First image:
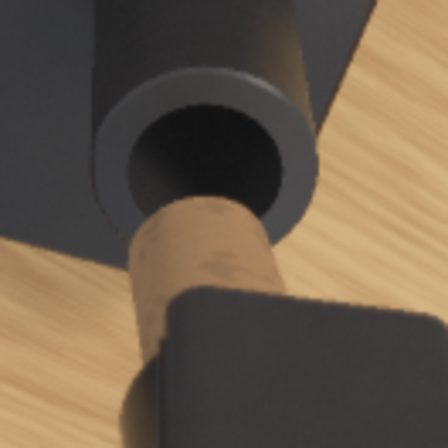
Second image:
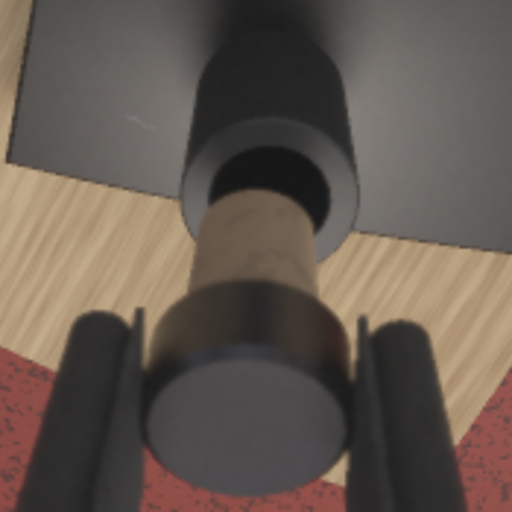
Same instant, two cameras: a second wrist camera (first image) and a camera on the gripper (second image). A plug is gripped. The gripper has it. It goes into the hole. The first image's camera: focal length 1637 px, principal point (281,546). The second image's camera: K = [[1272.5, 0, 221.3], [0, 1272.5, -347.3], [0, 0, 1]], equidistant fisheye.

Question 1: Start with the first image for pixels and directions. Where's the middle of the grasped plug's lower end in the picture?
(198,257)
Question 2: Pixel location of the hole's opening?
(205,174)
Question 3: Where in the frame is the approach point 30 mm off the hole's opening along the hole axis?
(219,372)
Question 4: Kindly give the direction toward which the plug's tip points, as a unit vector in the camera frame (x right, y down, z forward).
[-0.18, -0.71, 0.68]
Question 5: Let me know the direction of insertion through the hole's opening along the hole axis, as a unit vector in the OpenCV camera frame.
[-0.07, -0.70, 0.71]
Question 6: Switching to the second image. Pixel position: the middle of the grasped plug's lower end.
(255,238)
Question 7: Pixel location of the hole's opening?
(269,200)
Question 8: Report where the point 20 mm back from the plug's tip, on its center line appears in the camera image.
(250,347)
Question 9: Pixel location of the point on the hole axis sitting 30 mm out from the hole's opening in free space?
(268,327)
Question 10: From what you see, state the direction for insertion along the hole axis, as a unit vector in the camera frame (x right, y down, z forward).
[0.04, -0.01, 1.00]
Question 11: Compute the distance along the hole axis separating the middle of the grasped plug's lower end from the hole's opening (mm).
11.7
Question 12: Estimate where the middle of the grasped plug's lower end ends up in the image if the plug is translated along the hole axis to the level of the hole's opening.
(257,194)
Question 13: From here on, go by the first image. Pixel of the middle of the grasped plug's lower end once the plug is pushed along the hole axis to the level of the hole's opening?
(194,186)
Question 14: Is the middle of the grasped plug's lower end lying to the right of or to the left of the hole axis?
left
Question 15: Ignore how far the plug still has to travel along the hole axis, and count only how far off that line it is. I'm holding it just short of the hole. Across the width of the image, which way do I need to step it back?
To the right.
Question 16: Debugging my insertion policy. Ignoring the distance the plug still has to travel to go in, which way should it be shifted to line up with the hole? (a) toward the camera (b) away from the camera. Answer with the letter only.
a
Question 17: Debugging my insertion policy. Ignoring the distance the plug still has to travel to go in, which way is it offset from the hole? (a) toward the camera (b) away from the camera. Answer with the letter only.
b
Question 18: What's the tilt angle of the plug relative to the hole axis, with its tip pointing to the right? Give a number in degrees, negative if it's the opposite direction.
-6.4
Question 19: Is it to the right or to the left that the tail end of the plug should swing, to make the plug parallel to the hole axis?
left
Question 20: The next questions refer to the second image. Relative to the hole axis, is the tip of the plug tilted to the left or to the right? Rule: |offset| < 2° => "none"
none
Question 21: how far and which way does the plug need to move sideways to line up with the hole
1.5 mm right
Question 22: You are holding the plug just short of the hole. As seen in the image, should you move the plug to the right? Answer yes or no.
Yes
